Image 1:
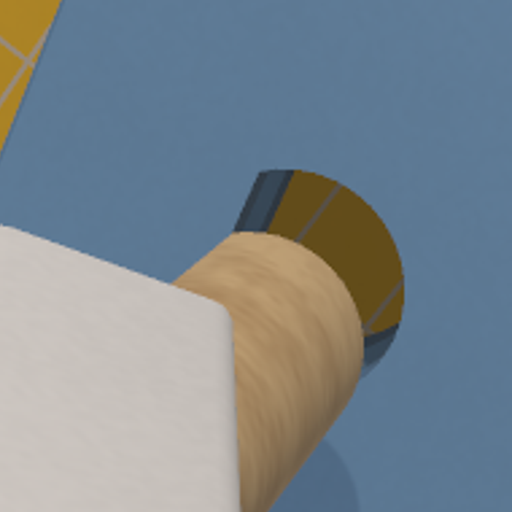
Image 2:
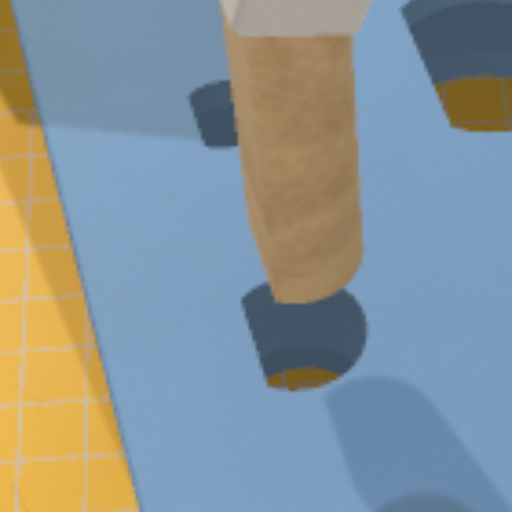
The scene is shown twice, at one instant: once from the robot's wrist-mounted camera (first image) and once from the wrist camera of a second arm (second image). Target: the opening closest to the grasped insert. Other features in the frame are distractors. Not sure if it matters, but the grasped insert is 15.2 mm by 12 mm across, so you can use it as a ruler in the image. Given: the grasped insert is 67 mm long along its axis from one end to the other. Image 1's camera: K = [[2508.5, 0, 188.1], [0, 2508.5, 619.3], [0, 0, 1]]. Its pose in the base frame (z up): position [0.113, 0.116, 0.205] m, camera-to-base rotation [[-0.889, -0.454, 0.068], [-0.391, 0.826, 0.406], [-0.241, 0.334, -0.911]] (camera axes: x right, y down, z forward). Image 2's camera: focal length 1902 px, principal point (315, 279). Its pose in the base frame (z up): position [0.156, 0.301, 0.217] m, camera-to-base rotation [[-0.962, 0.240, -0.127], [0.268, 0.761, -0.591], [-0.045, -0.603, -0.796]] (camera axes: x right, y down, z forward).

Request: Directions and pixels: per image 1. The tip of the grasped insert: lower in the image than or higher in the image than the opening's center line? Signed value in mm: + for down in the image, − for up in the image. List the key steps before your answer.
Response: Tip at (254, 341), opening at (287, 287)
Gap along the axis ≈ 15.0 mm
Pushed straight in, it lands at (299, 293)
Its miss has a component of 5.6 px down in the image
Scale that way ≈ 13.43 px/mm
Offset = 5.6 / 13.43 = 0.4 mm
Final answer: 0.4

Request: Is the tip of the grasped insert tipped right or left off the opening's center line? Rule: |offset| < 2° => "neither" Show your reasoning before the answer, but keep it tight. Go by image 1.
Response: Tip at (254, 341)
10 mm back along its center line: (220, 377)
If it were straight, that would be at (221, 378)
The difference has a component of 0.7 px left
At about 15.2 px/mm, that's 0.7 / 15.2 = 0.0 mm
Its rear end leans asin(0.0 / 10) = 0° that way
Final answer: neither

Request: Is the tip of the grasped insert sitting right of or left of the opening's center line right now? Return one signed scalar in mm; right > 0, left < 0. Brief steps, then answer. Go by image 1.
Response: Tip at (254, 341), opening at (287, 287)
Gap along the axis ≈ 15.0 mm
Pushed straight in, it lands at (299, 293)
Its miss has a component of 11.9 px right
Scale that way ≈ 13.4 px/mm
Offset = 11.9 / 13.4 = 0.9 mm
Final answer: 0.9
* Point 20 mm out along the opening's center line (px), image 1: (225, 352)
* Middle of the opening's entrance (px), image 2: (296, 331)
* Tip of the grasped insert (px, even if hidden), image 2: (297, 254)
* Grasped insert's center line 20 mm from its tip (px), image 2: (286, 140)
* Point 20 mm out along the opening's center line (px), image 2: (287, 229)
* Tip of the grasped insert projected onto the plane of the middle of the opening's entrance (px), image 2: (304, 329)

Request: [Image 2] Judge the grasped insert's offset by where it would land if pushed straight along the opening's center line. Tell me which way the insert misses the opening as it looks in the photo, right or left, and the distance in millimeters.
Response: Right, 1.0 millimeters
